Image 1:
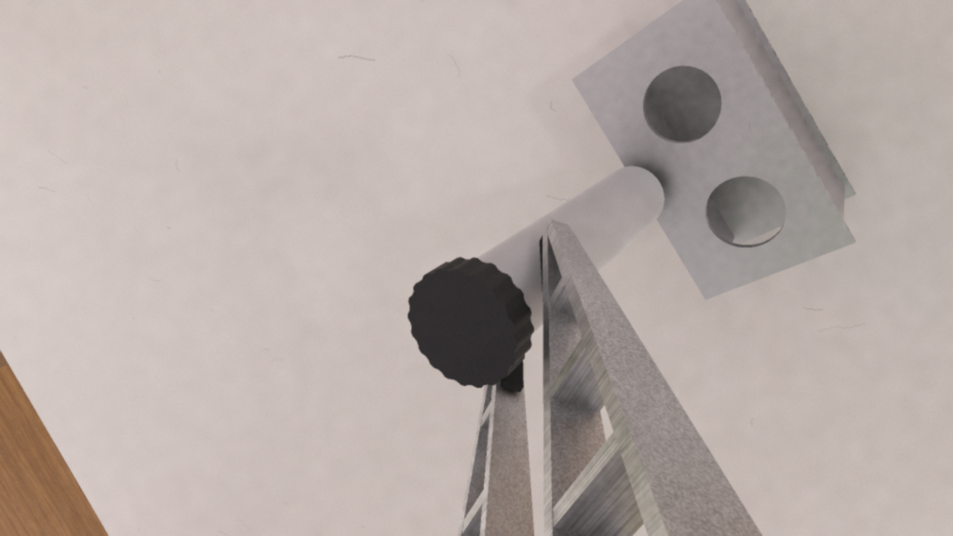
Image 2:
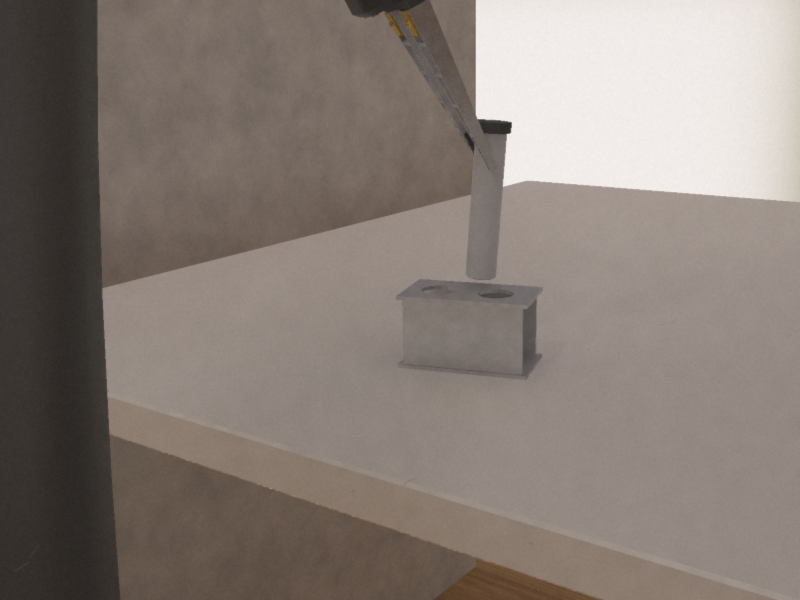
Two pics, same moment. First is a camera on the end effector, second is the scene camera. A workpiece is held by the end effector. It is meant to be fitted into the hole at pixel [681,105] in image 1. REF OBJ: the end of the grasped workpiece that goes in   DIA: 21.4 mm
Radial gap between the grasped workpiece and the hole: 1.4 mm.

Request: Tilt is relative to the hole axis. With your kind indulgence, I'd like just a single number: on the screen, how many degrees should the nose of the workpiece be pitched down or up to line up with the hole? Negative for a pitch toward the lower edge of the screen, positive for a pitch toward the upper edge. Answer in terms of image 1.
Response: +2°
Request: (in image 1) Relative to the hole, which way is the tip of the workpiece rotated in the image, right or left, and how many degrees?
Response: Right, 3 degrees
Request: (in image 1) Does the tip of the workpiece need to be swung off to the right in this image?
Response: No.
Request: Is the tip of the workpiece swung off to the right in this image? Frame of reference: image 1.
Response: Yes.
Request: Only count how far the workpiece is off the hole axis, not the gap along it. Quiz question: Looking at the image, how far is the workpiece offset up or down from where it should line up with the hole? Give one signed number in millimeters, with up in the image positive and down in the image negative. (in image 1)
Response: -30.8 mm
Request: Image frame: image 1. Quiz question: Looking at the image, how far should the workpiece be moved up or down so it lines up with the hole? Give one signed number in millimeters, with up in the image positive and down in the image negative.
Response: +30.8 mm
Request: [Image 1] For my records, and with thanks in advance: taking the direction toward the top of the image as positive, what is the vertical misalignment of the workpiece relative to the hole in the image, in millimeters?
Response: -30.8 mm
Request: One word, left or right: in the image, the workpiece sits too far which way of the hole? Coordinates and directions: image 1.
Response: left
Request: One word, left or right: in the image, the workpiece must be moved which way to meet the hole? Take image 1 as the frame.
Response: right
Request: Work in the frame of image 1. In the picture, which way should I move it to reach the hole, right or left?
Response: right
